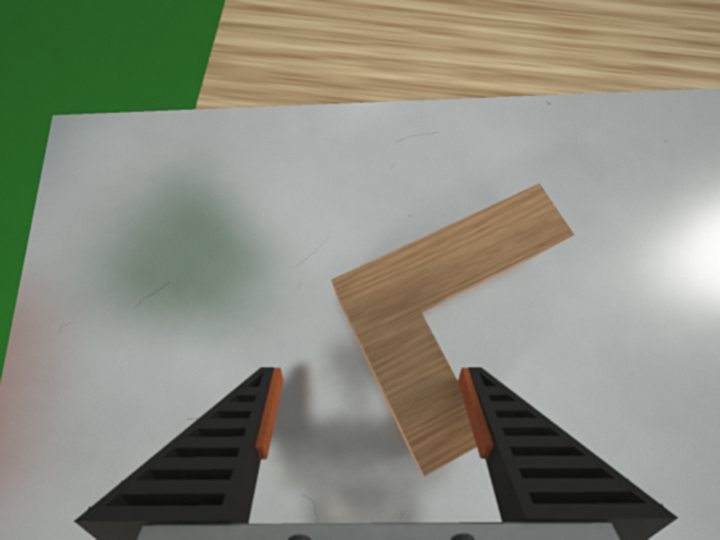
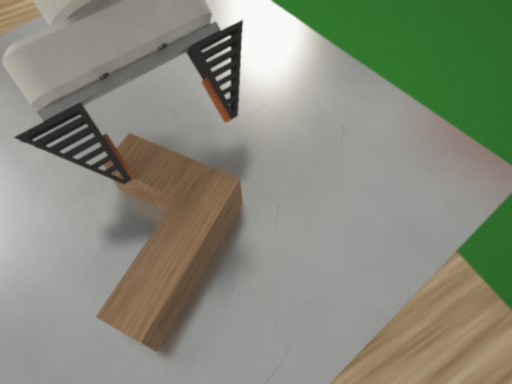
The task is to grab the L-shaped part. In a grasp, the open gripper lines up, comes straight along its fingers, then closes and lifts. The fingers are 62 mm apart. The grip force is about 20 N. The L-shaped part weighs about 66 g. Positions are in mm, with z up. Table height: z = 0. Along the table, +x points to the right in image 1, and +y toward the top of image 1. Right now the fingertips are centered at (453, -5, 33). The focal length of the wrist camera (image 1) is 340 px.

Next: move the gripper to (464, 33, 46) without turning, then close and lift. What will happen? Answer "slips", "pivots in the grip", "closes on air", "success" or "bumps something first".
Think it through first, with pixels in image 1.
Open fingertips: (314, 260) and (495, 261)
Their height above the table: 46 mm
Way in: clear.
Between the pads: nothing. They close 18 mm to the side of it.
Answer: closes on air
